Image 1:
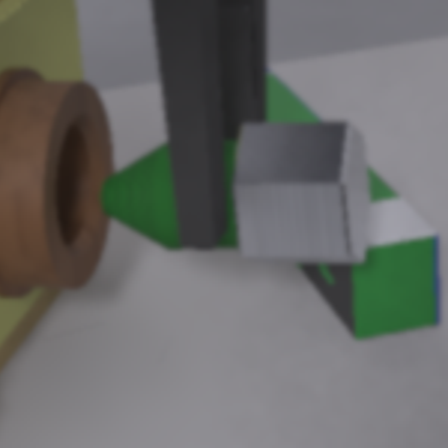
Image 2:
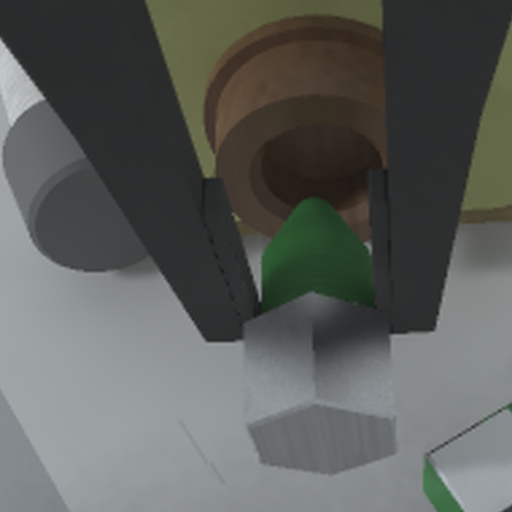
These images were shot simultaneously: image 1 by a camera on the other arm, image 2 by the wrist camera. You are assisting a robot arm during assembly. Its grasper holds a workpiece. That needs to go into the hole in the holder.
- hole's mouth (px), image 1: (80, 185)
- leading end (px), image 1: (106, 196)
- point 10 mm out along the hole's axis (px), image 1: (140, 187)
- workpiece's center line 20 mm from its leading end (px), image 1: (228, 195)
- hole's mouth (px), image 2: (322, 181)
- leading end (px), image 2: (314, 211)
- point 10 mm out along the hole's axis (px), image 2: (323, 235)
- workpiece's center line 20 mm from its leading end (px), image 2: (319, 320)
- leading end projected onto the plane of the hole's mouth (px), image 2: (314, 186)
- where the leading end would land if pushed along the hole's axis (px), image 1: (78, 195)
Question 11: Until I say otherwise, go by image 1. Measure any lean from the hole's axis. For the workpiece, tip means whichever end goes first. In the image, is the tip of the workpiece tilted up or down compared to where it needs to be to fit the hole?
down
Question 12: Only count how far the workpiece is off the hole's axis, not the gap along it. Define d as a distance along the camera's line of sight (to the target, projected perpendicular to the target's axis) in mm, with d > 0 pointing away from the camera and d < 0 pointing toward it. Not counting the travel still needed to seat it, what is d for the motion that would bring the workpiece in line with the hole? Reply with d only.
0.9
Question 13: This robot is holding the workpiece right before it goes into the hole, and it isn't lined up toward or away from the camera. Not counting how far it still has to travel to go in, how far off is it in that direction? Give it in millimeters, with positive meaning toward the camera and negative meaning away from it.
+0.9 mm
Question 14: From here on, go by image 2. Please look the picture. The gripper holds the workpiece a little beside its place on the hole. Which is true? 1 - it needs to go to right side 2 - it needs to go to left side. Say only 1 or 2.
1
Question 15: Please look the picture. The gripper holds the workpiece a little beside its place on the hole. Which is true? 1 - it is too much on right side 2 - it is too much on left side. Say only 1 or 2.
2
